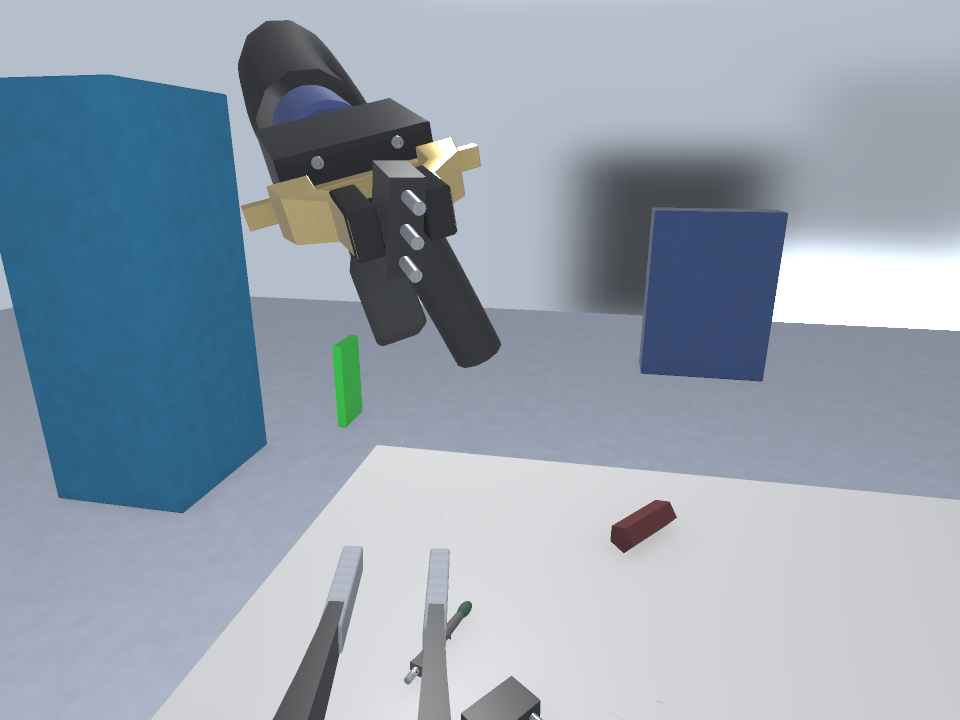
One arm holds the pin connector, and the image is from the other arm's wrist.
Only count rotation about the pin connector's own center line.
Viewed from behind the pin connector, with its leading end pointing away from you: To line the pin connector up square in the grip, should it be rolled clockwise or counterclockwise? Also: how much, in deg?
Clockwise, 14.1°
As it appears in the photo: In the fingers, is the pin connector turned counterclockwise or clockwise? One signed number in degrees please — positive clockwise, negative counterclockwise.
14.1
